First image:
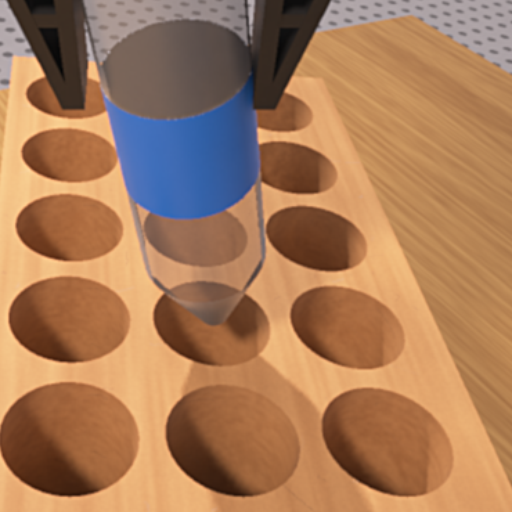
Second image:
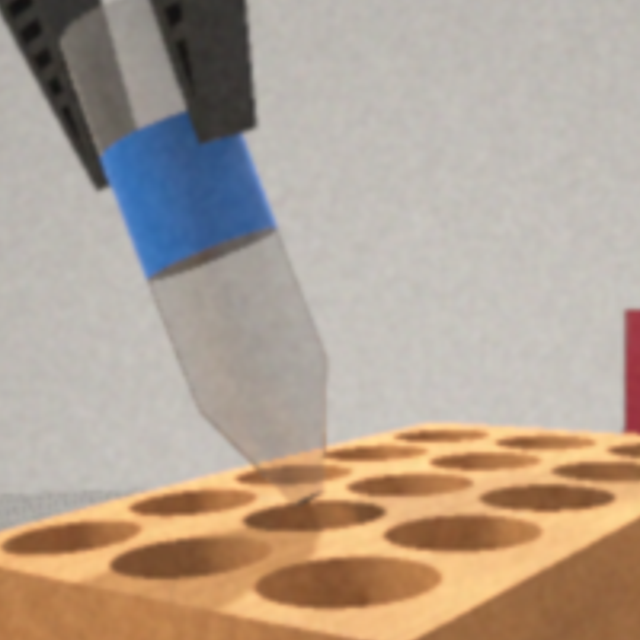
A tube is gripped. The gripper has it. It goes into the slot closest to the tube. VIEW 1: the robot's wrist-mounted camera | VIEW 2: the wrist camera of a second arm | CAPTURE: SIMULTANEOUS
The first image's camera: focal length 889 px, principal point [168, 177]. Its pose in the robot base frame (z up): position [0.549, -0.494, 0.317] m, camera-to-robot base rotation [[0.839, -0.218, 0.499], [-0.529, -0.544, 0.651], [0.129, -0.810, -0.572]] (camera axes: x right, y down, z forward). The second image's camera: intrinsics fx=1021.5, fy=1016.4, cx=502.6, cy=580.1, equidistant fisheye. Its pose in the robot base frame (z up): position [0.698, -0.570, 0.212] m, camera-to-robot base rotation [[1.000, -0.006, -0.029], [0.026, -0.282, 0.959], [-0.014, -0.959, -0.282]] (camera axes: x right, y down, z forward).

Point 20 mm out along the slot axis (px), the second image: [308, 413]
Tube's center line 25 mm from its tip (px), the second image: [260, 378]
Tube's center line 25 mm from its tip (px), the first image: [203, 248]
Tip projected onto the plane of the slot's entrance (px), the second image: [310, 516]
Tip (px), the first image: [214, 313]
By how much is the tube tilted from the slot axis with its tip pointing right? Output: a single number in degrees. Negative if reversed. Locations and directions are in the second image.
19
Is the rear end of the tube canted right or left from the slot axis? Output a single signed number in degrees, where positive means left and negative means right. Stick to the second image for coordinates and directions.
19
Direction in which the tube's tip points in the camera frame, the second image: [0.33, 0.90, 0.29]
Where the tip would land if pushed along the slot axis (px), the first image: [211, 324]
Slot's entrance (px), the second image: [314, 515]
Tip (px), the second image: [309, 498]
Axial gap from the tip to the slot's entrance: 4 mm
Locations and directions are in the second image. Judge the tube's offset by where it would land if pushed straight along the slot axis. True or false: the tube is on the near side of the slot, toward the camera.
True
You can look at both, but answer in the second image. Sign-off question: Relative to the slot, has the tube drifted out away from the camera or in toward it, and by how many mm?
In toward the camera, 1 mm
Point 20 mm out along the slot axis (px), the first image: [225, 257]
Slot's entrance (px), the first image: [211, 321]
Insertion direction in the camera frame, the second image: [0.01, 0.96, 0.28]
